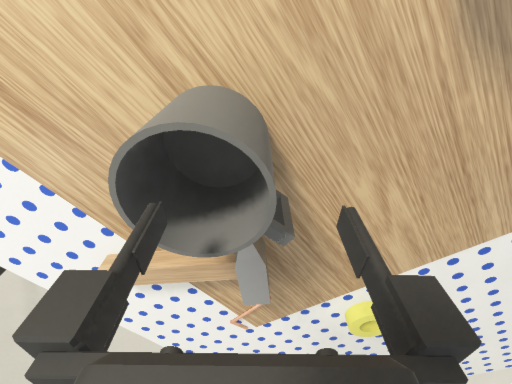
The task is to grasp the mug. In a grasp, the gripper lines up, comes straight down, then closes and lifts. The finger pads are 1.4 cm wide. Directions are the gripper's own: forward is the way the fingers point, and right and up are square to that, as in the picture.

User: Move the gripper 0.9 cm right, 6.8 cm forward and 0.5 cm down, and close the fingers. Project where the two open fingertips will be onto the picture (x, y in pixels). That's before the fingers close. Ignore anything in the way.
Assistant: (208, 158) and (323, 160)

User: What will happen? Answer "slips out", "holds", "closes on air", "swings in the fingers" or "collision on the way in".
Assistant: holds

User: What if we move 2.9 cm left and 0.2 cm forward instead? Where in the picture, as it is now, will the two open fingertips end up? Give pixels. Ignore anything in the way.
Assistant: (107, 208) and (279, 212)

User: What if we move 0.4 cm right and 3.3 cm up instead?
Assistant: (160, 150) and (367, 155)

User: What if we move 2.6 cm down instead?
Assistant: (174, 249) and (328, 251)

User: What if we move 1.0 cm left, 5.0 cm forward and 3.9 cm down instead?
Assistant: (182, 209) and (295, 211)

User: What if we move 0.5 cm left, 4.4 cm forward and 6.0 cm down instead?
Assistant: (190, 236) and (299, 237)

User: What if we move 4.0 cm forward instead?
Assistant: (185, 171) and (320, 174)

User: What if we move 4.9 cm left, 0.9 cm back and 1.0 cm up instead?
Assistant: (39, 206) and (237, 210)

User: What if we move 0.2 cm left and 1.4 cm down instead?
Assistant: (165, 233) and (328, 236)
